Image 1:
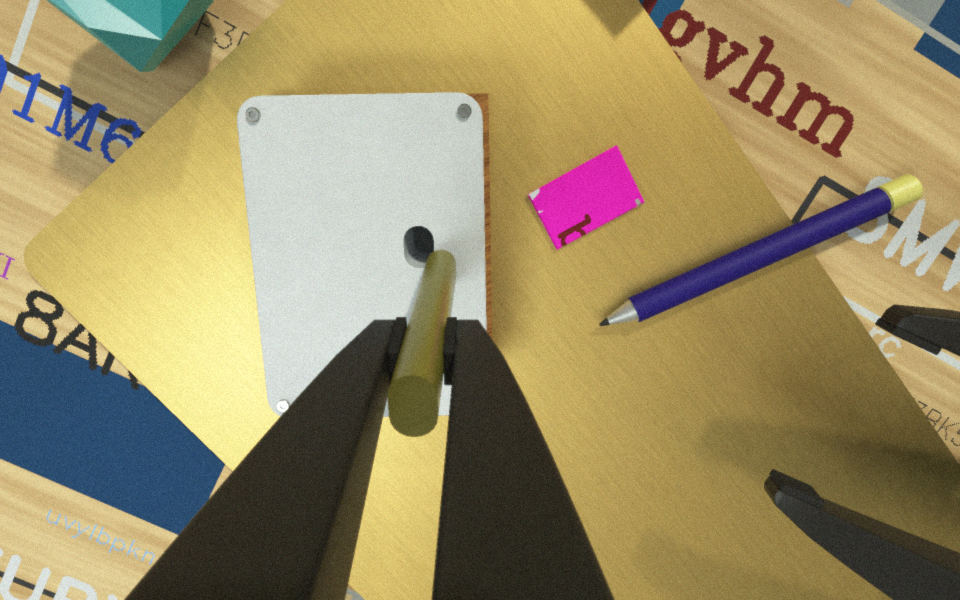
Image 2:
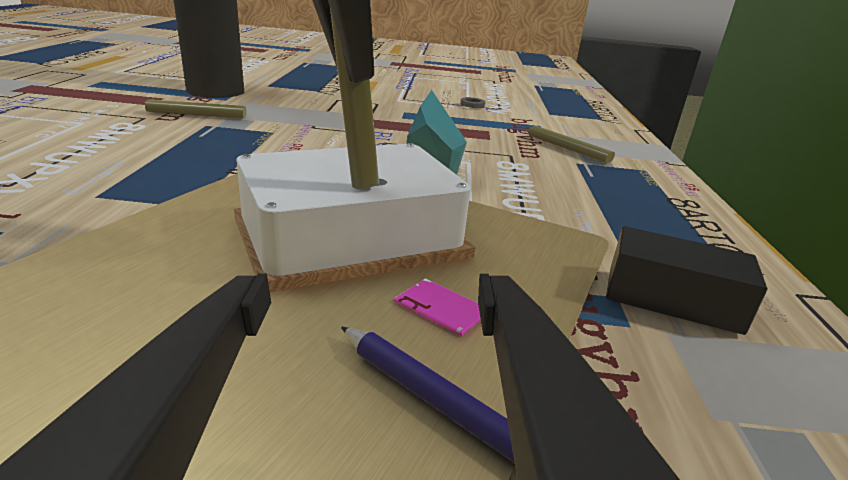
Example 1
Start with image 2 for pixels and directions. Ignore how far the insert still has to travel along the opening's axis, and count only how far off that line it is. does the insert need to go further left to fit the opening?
no
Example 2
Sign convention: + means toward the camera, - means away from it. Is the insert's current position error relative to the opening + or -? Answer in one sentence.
The error is +.
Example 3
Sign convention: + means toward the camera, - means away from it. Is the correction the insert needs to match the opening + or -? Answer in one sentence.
The correction is -.
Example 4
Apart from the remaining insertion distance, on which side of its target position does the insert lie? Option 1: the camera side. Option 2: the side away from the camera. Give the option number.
1
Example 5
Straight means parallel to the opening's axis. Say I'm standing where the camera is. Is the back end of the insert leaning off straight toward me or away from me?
Toward
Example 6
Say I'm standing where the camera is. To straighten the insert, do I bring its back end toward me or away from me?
Away
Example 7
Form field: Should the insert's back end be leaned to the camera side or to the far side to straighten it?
The back end should be leaned 2° to the far side.
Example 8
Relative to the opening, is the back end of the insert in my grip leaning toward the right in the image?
No
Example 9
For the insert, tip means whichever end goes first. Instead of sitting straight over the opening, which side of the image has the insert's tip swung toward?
Right
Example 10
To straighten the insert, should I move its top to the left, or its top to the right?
Top to the right
